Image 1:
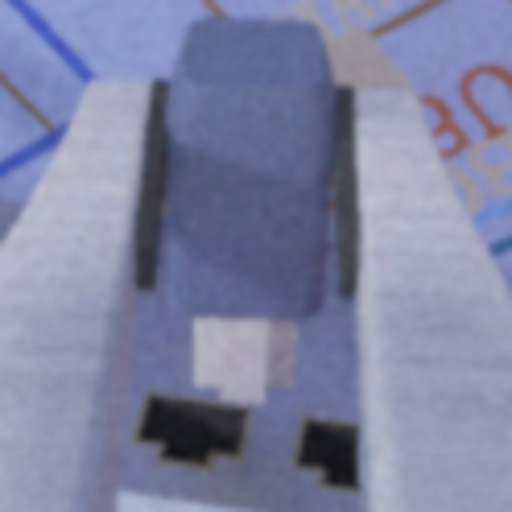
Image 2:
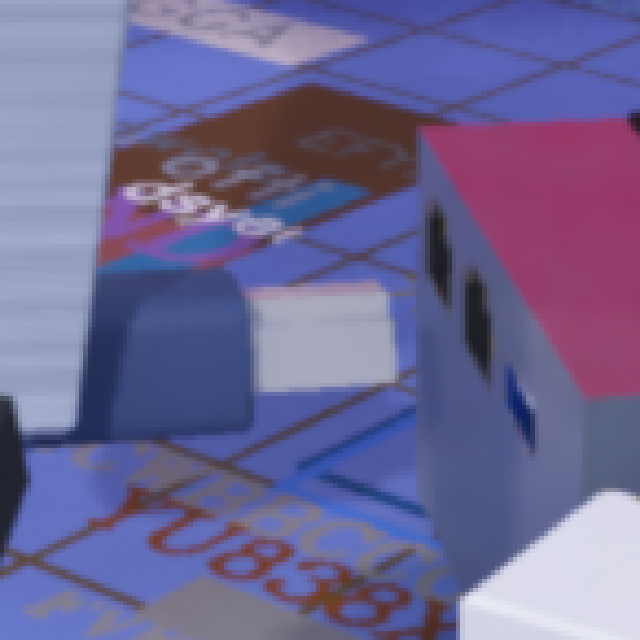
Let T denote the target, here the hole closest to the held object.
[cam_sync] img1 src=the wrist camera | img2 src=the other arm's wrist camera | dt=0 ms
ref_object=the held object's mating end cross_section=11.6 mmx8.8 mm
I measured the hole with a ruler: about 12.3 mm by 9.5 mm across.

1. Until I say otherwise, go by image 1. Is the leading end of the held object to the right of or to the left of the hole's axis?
right

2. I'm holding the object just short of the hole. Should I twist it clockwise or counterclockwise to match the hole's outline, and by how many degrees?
Clockwise, 8 degrees.

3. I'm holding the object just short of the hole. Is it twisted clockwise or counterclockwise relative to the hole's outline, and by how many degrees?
Counterclockwise, 8 degrees.

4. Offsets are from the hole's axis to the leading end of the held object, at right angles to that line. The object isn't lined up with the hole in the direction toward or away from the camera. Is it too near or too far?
Too far

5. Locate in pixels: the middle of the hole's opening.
(192, 425)

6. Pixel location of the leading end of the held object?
(243, 367)

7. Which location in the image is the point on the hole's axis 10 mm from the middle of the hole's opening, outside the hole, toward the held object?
(193, 368)

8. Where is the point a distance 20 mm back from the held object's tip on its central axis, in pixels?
(247, 242)

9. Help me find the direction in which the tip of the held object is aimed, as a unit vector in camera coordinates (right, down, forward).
[-0.01, 0.78, 0.63]

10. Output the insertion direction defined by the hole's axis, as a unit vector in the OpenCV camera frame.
[-0.01, 0.78, 0.63]

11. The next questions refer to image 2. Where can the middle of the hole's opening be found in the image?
(477, 329)

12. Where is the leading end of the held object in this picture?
(385, 337)

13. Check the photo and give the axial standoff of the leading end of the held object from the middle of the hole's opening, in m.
0.0085

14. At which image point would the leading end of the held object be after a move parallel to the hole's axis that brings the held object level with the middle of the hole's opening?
(465, 332)

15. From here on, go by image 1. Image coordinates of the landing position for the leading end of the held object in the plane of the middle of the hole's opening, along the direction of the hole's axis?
(241, 415)
